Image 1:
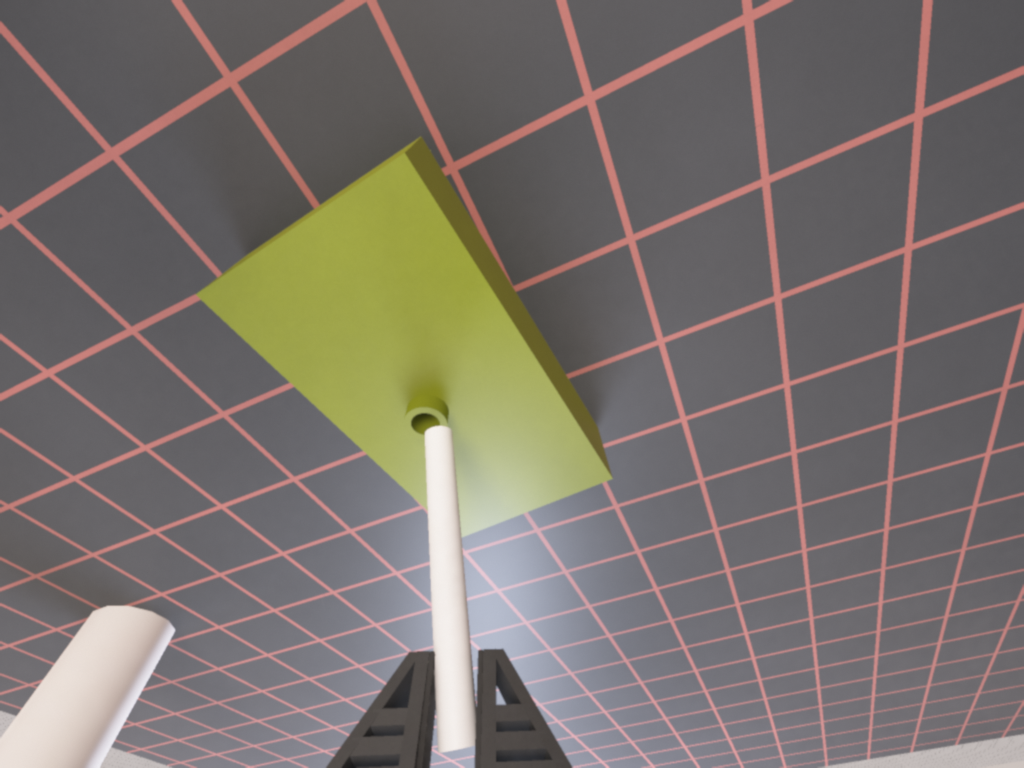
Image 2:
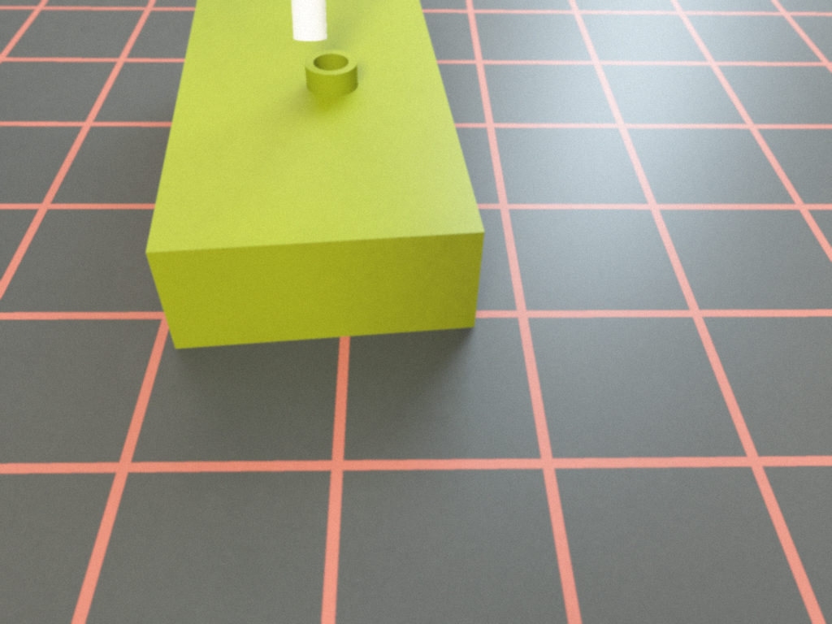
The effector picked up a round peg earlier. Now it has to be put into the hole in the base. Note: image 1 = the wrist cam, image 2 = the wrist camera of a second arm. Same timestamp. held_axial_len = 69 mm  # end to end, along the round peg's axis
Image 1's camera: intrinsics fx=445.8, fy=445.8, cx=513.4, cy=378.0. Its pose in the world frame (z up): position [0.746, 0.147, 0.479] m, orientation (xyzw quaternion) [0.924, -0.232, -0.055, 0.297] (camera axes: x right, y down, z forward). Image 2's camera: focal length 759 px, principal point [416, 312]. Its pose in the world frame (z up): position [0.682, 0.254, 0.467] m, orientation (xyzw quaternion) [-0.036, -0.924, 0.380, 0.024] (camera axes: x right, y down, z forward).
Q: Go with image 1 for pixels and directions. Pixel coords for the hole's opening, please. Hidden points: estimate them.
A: [425, 424]
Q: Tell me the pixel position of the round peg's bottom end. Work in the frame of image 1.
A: [438, 433]
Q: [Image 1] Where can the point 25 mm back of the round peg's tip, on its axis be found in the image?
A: [444, 519]
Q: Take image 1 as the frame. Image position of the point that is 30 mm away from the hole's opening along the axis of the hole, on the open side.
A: [409, 507]
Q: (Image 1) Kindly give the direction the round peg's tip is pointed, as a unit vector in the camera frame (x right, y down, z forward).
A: [-0.16, -0.78, 0.61]
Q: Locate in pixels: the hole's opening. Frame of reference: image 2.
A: [330, 62]
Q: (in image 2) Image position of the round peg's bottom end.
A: [310, 38]
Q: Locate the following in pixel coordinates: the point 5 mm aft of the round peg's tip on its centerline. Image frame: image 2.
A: [309, 15]
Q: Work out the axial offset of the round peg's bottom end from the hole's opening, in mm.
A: 5.6
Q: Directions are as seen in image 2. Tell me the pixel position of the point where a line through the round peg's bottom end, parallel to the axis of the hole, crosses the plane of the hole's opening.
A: [312, 60]
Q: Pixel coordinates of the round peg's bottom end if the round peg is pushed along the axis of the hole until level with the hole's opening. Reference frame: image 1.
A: [440, 420]
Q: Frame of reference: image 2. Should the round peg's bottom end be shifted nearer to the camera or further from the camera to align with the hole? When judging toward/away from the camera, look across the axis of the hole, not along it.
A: Nearer
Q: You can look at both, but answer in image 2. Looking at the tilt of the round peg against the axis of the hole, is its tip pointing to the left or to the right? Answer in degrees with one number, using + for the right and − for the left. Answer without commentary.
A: -2.0
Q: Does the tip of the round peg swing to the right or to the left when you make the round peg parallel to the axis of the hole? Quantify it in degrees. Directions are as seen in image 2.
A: 2.0° right
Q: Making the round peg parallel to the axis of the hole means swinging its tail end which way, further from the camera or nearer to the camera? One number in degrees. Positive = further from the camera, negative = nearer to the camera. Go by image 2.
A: -18.0
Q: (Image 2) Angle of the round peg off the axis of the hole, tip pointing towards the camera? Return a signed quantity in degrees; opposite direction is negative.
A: 18.0
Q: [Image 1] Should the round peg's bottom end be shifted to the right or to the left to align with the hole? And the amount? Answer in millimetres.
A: 4.1 mm left
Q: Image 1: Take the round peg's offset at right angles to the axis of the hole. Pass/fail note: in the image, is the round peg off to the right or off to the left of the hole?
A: Off to the right
